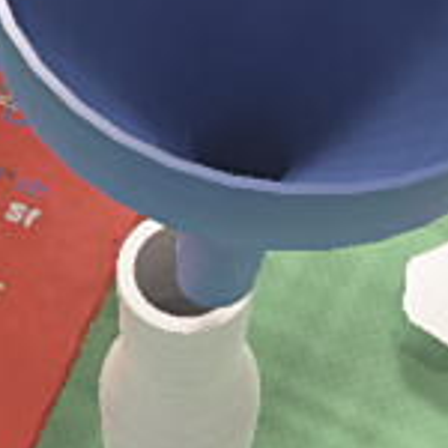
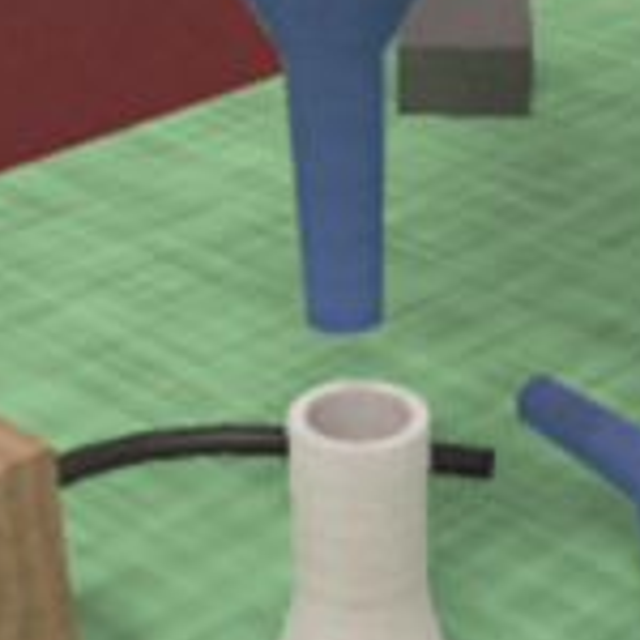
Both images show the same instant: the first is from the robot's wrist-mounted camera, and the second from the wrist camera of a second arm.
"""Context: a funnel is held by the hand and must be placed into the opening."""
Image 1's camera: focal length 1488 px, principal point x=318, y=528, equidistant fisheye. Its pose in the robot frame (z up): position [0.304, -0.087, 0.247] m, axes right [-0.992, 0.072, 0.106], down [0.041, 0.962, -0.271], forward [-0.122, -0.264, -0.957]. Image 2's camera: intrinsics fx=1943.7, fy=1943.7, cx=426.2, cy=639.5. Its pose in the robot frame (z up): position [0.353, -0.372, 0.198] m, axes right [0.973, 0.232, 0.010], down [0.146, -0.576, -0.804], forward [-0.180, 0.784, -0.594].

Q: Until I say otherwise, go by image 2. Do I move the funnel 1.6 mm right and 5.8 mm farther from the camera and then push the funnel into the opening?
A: Not yet. That move goes the wrong way. Swing the funnel's rear end 4° closer to the camera, pivoting on its tip. Move the funnel 1.6 mm right and 5.8 mm closer to the camera. Then guide it straight in.
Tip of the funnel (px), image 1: x=215, y=271
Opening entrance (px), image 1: x=186, y=269
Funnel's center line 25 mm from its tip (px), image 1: x=236, y=179
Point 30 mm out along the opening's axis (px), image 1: x=193, y=150
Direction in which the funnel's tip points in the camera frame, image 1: [-0.15, 0.22, 0.97]
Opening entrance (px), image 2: x=358, y=415
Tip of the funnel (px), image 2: x=344, y=319
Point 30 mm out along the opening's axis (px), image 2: x=355, y=186
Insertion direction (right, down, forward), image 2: [-0.01, 0.80, 0.59]
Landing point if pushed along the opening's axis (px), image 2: x=345, y=392
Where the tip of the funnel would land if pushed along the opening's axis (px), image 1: x=212, y=306
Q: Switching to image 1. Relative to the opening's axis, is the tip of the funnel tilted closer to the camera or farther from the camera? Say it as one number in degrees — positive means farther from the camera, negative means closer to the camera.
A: 3
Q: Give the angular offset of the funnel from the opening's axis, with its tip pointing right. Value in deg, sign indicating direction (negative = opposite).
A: -3
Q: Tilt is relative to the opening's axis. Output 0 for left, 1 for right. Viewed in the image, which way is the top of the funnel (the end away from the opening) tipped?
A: 1
